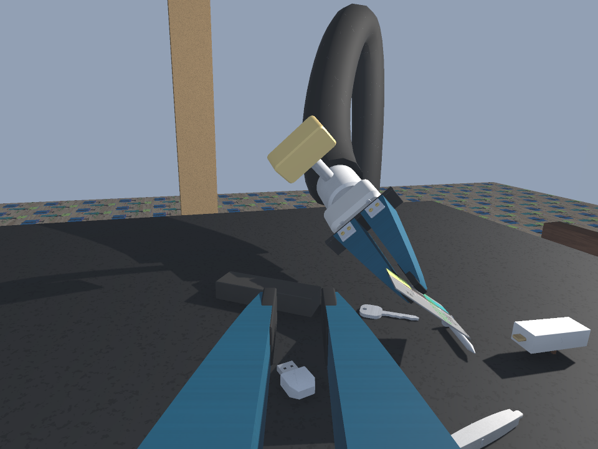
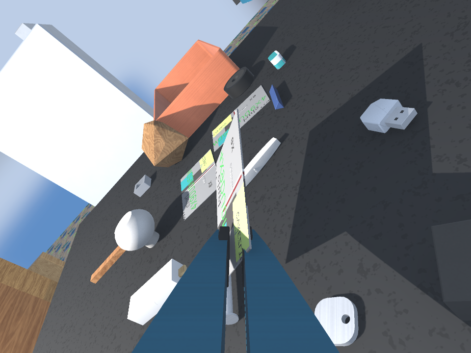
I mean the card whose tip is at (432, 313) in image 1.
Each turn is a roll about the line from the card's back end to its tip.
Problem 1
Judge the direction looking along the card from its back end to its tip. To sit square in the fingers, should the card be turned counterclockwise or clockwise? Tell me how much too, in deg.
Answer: counterclockwise, 16°
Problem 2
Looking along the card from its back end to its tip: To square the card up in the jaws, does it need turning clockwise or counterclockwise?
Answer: counterclockwise
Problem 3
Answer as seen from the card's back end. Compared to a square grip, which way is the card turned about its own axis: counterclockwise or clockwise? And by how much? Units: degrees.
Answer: clockwise, 16°
